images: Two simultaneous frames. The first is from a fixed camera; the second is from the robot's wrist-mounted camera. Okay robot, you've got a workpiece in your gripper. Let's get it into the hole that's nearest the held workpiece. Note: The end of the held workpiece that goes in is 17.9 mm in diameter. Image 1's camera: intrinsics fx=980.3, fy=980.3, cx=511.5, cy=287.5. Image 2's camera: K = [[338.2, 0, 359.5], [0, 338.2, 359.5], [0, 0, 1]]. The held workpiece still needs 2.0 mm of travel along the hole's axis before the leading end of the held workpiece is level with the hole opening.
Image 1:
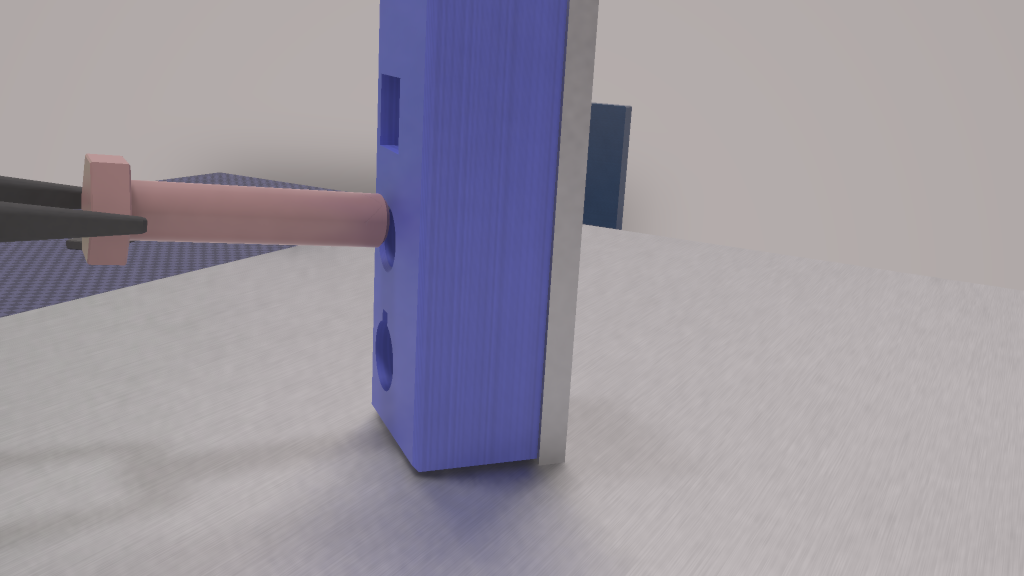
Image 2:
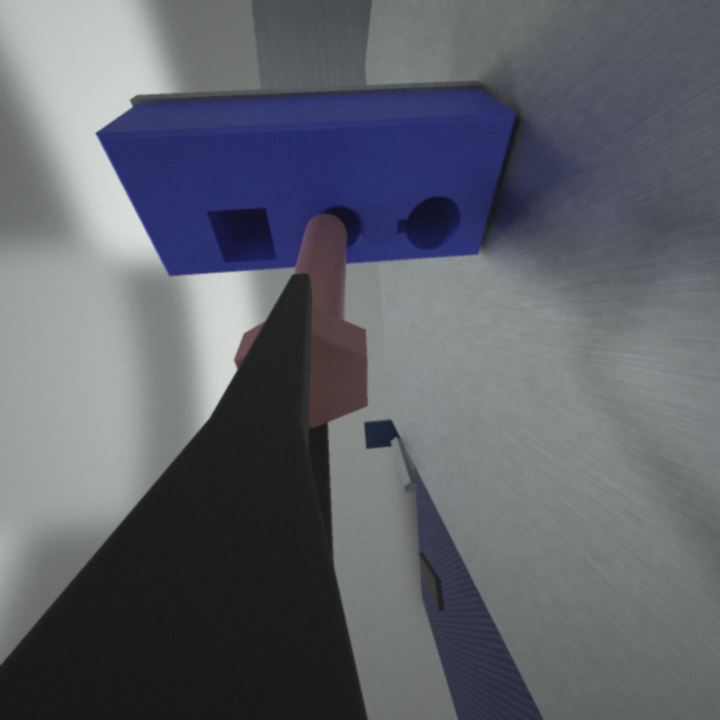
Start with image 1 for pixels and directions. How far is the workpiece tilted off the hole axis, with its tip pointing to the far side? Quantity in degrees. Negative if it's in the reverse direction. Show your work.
If it were straight, the workpiece would be seen about 76° from end-on
It's seen about 69° from end-on
Its rear end leans 76 - 69 = 7° to the near side, so its tip points to the far side
So: 7

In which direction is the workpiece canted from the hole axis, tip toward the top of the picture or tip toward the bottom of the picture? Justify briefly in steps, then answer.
Tip at x=381, y=220
50 mm back along its center line: x=228, y=214
If it were straight, that would be at x=225, y=223
The difference has a component of 9.0 px toward the top of the picture
At about 3.22 px/mm, that's 9.0 / 3.22 = 2.8 mm
Its rear end leans asin(2.8 / 50) = 3° that way, so its tip points toward the bottom of the picture
So: Down

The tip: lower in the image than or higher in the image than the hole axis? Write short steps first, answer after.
Tip at x=381, y=220, hole at x=386, y=238
Gap along the axis ≈ 2.0 mm
Pushed straight in, it lands at x=387, y=220
Its miss has a component of 17.6 px toward the top of the picture
Scale that way ≈ 3.0 px/mm
Offset = 17.6 / 3.0 = 5.9 mm
So: Higher

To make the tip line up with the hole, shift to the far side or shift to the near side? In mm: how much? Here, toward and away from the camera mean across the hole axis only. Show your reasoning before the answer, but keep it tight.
Image 1: tip at x=381, y=220, hole at x=386, y=238
Image 2: tip at x=326, y=233, hole at x=339, y=230
Let g be the gap along the axis, d the offset away from image 1's camera, and s the offset downward in image 1
s ≈ -5.9 mm
In image 1 it looks 1.6 mm out along the axis: 0.97 g + 0.25 d = 1.6
In image 2 it looks 0.6 mm out along the axis: 0.46 g + 0.88 d - 0.14 s = 0.6
Solving: g = 2.0 mm, d = -1.3 mm
So: Far side, 1.3 mm
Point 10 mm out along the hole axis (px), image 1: x=357, y=239
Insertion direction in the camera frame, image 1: [0.93, -0.04, 0.37]
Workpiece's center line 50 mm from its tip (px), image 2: x=317, y=295
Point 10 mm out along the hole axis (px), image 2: x=341, y=242
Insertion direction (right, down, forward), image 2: [-0.10, -0.74, 0.66]
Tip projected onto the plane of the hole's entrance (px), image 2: x=326, y=231
